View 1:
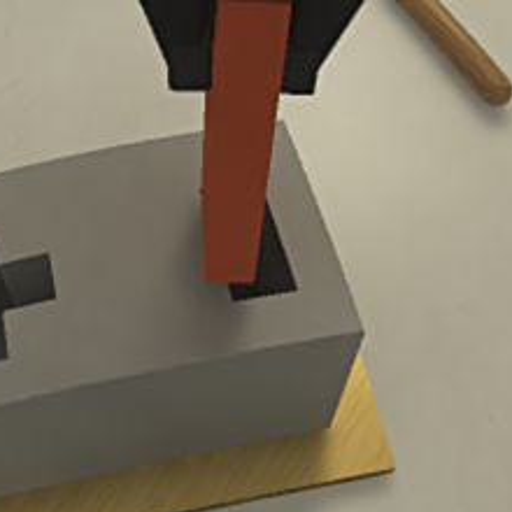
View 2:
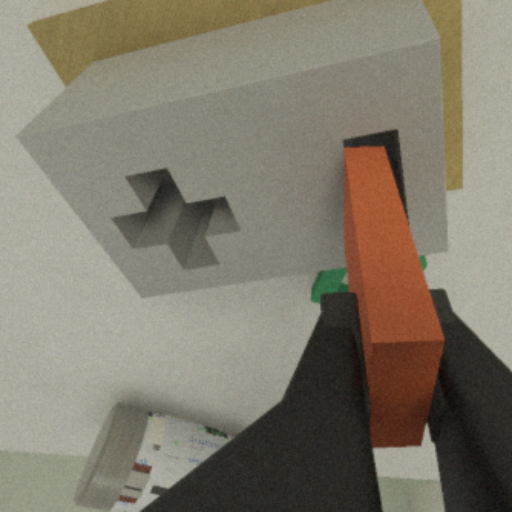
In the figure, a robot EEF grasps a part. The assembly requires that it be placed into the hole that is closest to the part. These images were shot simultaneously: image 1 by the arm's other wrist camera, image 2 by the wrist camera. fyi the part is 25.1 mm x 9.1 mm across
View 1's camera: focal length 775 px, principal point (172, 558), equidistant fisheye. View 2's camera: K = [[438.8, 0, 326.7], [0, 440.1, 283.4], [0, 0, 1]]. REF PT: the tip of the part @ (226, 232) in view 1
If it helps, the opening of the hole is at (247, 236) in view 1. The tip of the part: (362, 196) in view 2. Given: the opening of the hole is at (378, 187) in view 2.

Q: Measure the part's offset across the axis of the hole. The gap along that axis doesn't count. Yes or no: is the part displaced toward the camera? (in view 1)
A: Yes

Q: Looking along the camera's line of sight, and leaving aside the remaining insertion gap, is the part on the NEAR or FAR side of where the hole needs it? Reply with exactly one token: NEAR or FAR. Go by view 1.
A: NEAR

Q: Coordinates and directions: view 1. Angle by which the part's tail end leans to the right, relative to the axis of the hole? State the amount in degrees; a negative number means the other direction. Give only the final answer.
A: 2

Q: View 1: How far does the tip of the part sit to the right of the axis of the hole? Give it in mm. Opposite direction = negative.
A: -4.0

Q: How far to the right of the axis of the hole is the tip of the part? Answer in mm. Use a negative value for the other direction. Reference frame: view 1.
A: -4.0

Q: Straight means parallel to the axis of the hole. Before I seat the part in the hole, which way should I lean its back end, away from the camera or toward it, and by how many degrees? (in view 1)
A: Toward the camera, by 6 degrees.

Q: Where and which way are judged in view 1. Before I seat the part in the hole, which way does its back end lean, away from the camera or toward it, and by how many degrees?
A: Away from the camera, by 6 degrees.

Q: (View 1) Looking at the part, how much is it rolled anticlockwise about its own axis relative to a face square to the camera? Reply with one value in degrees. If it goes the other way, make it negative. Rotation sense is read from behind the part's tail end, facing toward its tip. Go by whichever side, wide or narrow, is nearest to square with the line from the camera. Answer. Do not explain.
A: 6

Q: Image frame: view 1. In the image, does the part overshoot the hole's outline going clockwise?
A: Yes.

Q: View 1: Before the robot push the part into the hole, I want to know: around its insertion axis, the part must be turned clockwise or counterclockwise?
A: Counterclockwise
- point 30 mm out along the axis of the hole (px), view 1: (253, 131)
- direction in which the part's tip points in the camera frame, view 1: [0.00, 0.32, 0.95]
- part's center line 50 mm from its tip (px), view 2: (391, 353)
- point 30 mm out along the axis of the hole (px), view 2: (388, 272)
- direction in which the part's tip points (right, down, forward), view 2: [-0.03, -0.65, 0.76]
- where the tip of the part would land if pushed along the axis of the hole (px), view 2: (361, 190)
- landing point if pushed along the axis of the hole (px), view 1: (226, 240)

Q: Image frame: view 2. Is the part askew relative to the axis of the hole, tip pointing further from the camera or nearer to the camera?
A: further

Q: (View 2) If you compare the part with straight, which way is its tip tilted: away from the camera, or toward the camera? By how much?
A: Away from the camera, 5 degrees
